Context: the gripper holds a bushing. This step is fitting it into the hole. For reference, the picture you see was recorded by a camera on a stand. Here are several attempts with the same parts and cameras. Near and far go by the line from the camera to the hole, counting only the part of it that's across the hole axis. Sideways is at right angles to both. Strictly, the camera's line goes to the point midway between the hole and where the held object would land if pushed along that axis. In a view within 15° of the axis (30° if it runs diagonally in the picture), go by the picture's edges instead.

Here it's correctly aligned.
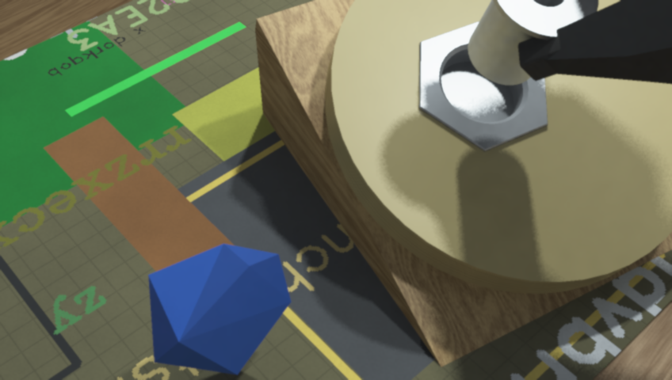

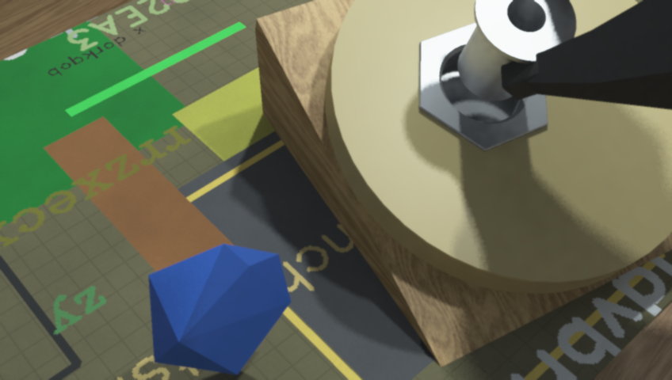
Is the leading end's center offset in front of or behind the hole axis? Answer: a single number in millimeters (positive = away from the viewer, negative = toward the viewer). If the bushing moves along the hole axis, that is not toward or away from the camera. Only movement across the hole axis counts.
4

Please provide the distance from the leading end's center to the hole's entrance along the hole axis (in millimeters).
2 mm

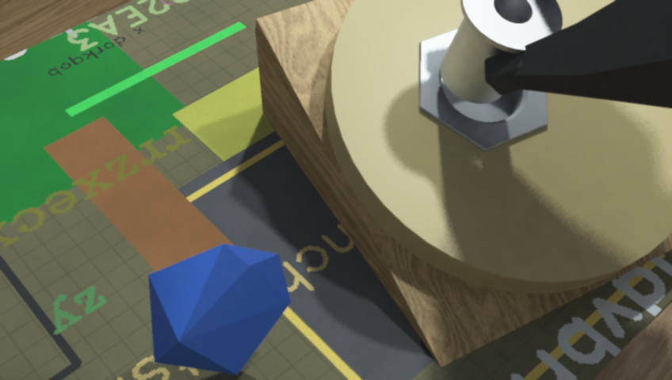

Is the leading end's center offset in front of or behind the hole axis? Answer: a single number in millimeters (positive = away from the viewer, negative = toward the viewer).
-3

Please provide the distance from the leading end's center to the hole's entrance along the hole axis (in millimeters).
5 mm

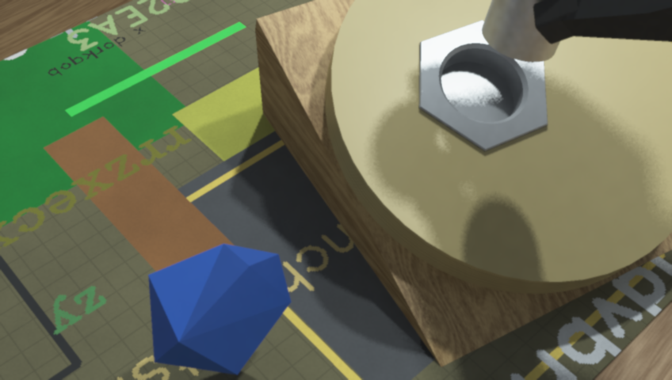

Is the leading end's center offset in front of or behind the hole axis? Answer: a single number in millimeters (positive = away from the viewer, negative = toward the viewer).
-2

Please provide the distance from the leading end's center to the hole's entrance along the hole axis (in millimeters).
30 mm

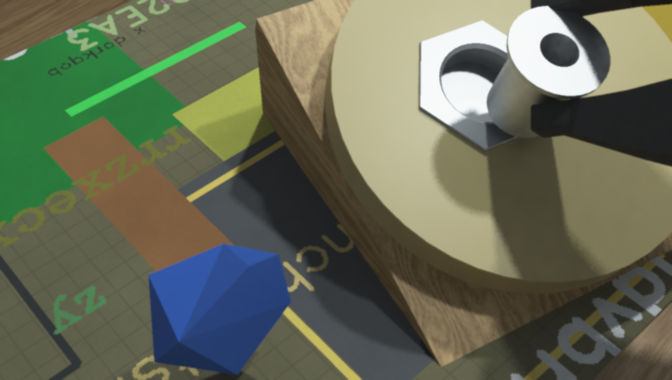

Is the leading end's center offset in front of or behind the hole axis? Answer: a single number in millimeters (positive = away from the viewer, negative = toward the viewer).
-2

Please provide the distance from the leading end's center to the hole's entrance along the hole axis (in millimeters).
3 mm

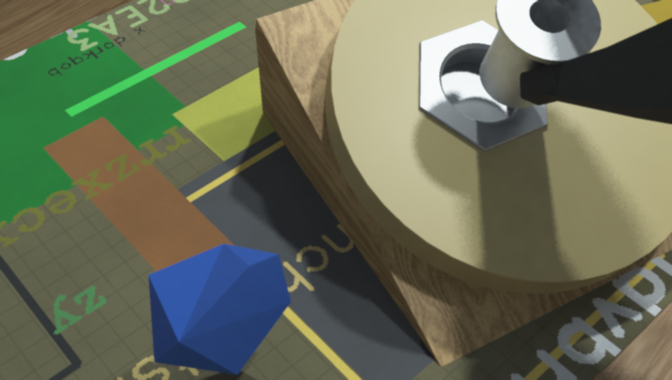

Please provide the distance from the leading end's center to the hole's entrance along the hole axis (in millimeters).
7 mm

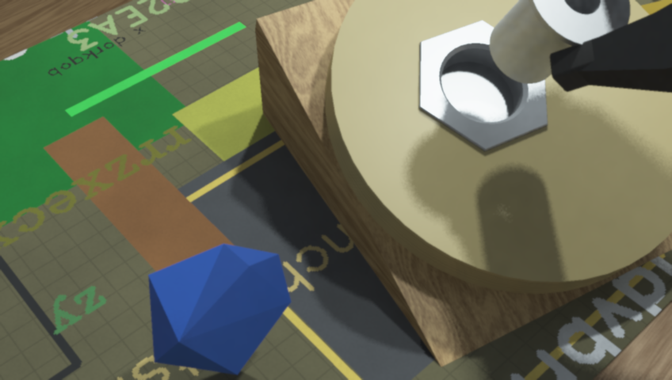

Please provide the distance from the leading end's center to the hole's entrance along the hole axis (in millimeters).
21 mm

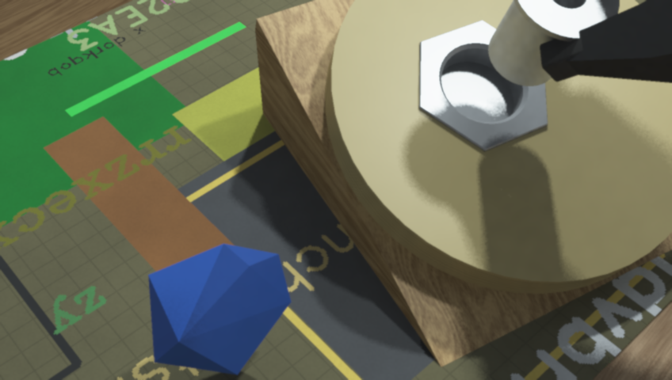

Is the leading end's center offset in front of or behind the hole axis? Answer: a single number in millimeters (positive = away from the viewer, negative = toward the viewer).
4

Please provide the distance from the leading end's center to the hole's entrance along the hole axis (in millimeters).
18 mm
